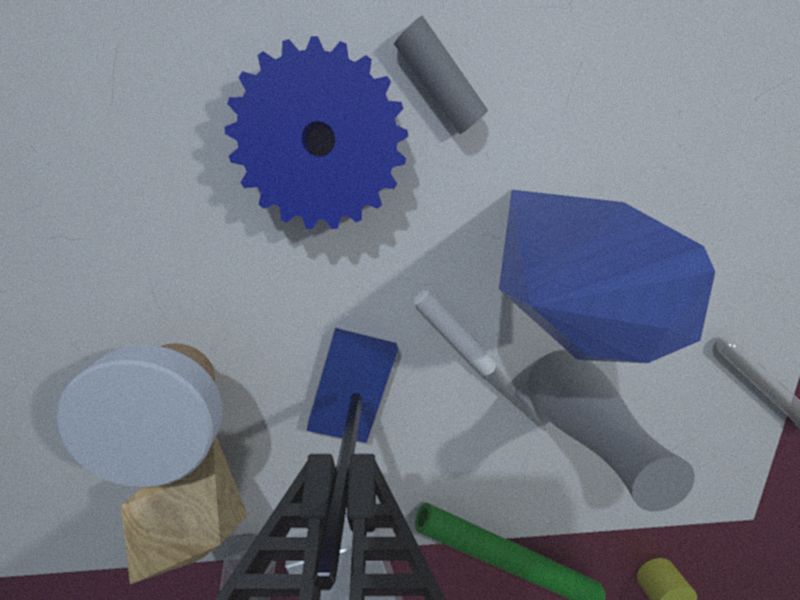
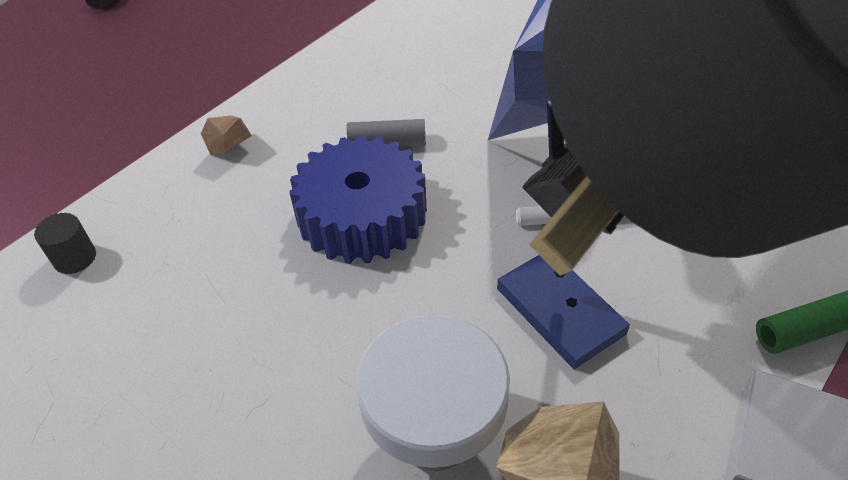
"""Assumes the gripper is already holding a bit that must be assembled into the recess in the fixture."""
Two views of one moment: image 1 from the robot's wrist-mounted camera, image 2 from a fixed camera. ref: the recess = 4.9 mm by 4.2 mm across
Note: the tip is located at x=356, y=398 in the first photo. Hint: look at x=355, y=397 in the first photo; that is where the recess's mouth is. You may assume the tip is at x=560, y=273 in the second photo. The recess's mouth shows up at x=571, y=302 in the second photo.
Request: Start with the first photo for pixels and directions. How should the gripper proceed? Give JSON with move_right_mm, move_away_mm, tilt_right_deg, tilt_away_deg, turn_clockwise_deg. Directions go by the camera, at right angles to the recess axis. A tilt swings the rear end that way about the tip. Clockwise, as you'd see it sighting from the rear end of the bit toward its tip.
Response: {"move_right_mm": -0.4, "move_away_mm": 6.7, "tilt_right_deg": 5, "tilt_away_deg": 5, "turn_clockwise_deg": 17}
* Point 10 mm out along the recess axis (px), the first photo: x=356, y=411
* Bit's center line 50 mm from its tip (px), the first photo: x=341, y=481
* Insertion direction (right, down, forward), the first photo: [-0.10, -0.29, 0.95]
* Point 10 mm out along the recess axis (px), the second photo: x=575, y=286
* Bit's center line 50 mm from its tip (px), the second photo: x=557, y=177
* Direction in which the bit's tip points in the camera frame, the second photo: [0.16, 0.63, 0.76]
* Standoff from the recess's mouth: 12.0 mm
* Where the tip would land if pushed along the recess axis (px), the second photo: x=557, y=293
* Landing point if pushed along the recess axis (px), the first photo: x=356, y=383
